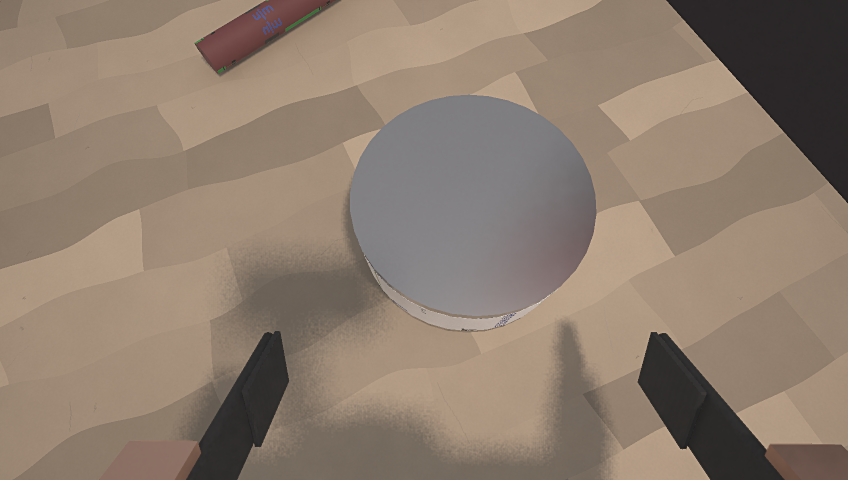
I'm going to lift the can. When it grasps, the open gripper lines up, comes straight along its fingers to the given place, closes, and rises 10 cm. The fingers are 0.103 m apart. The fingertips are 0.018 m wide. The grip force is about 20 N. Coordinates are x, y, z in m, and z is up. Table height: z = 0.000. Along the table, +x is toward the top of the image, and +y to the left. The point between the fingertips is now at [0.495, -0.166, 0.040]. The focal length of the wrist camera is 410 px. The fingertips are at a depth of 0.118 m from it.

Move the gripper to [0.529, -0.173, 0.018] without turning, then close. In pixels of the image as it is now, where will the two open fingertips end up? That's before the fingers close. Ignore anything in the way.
[334, 267] and [615, 267]

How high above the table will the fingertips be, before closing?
0.018 m

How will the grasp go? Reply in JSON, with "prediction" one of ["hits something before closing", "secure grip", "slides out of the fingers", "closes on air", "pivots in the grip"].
{"prediction": "secure grip"}
